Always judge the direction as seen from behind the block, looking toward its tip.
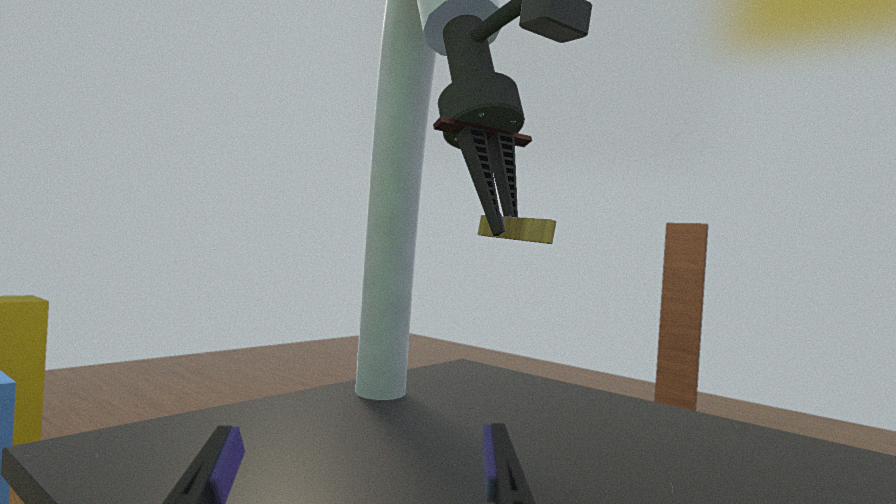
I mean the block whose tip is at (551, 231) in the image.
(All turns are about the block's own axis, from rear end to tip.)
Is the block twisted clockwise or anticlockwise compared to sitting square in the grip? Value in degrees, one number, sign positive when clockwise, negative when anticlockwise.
-7
